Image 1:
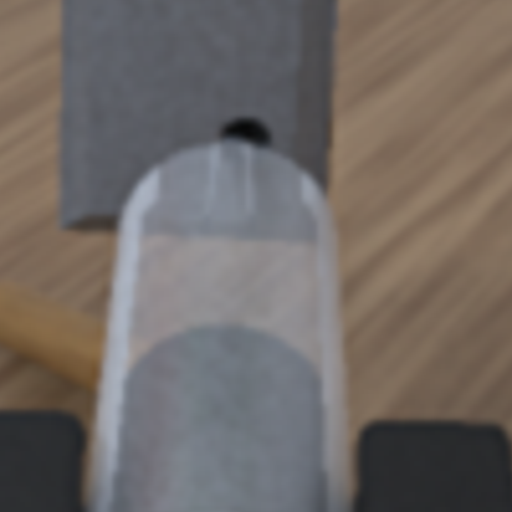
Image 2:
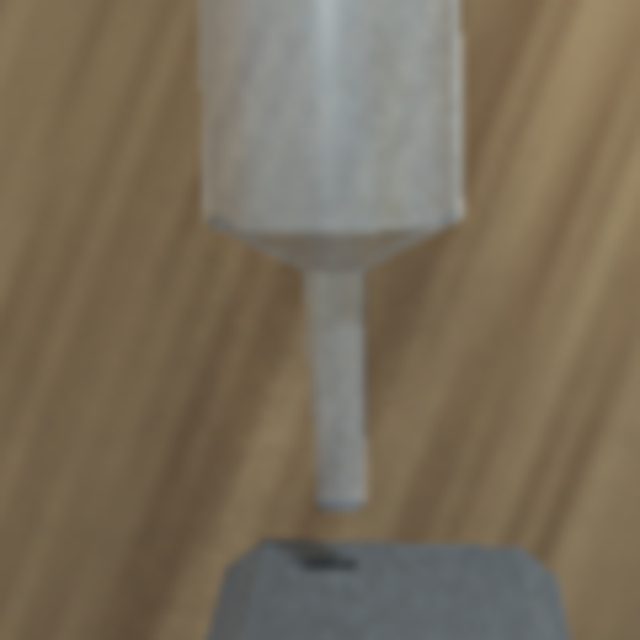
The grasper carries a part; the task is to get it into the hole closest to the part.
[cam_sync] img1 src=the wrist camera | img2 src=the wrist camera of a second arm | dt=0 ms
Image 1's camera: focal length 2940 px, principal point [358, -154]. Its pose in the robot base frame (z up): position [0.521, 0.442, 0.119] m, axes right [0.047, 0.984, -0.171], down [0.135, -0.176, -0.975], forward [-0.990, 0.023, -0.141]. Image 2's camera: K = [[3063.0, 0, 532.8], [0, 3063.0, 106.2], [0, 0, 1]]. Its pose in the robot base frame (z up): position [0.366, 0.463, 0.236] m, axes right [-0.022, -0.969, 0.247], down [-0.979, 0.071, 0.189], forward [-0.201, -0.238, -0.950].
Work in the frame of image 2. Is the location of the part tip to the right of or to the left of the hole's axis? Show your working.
Tip at [339, 504], hole at [323, 563]
Gap along the axis ≈ 3.6 mm
Pushed straight in, it lands at [337, 565]
Its miss has a component of 14.1 px right
Scale that way ≈ 17.04 px/mm
Offset = 14.1 / 17.04 = 0.8 mm
Final answer: right
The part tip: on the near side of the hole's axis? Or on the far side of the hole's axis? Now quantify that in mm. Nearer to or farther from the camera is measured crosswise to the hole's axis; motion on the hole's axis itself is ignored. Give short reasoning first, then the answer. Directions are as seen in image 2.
Image 2: tip at [339, 504], hole at [323, 563]
Image 1: tip at [231, 155], hole at [245, 142]
Let g be the gap along the axis, d the offset away from image 2's camera, and s the offset to the right in image 2
s ≈ 0.8 mm
In image 2 it looks 3.4 mm out along the axis: 0.98 g + 0.22 d = 3.4
In image 1 it looks 1.1 mm out along the axis: 0.36 g + 0.92 d + 0.14 s = 1.1
Solving: g = 3.5 mm, d = -0.3 mm
Final answer: 0.3 mm to the near side
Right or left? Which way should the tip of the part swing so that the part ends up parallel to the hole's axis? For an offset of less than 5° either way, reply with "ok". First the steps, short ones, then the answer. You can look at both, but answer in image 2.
Tip at [339, 504]
20 mm back along its center line: [332, 165]
If it were straight, that would be at [351, 165]
The difference has a component of 18.8 px left
At about 17.21 px/mm, that's 18.8 / 17.21 = 1.1 mm
Its rear end leans asin(1.1 / 20) = 3° that way, so its tip points right
Final answer: ok
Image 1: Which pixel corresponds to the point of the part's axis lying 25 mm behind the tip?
[226, 293]
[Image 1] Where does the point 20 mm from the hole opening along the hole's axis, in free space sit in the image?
[227, 245]
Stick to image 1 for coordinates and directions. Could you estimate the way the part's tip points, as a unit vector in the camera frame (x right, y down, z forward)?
[-0.03, -0.27, 0.96]
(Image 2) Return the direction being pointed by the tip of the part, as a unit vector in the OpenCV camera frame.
[0.01, 1.00, 0.07]
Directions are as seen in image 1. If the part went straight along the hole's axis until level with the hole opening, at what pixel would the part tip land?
[234, 138]
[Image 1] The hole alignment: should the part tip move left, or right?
right
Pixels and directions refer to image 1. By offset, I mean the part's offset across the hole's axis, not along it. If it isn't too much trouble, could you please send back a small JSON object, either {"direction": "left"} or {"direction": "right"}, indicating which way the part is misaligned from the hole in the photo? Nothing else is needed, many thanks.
{"direction": "left"}
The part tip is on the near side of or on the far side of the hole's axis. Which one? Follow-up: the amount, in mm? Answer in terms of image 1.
0.2 mm to the near side
